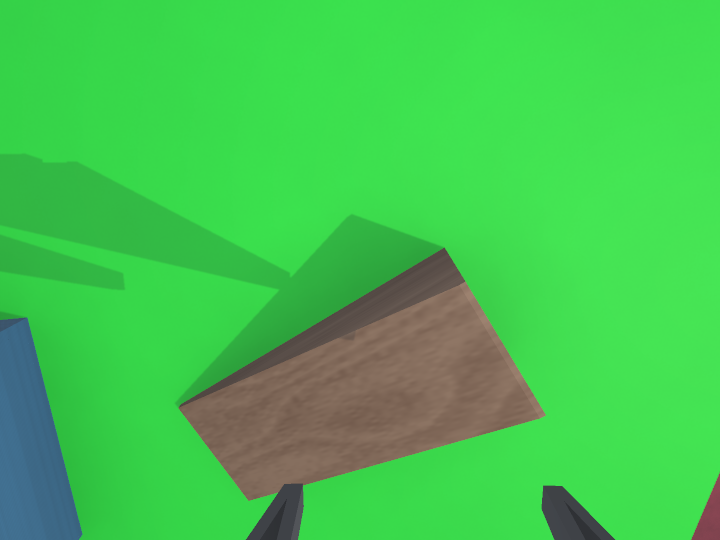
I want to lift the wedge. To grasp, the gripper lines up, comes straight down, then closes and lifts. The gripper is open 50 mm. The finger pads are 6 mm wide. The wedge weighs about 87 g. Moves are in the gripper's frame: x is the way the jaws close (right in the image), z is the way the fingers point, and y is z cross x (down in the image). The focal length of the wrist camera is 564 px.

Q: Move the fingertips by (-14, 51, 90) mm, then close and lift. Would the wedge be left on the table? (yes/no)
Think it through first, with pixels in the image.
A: Open fingertips: (298, 464) and (427, 465)
Their height above the table: 5 mm
Way in: a finger hits the wedge at (295, 470).
Answer: yes

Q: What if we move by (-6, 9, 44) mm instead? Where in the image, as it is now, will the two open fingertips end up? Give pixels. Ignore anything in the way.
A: (302, 428) and (474, 429)

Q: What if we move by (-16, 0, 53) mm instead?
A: (271, 385) and (436, 386)

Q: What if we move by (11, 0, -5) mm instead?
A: (356, 510) and (606, 512)

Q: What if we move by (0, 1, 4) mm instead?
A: (305, 489) and (536, 491)

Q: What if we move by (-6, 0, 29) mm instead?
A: (293, 424) and (485, 425)
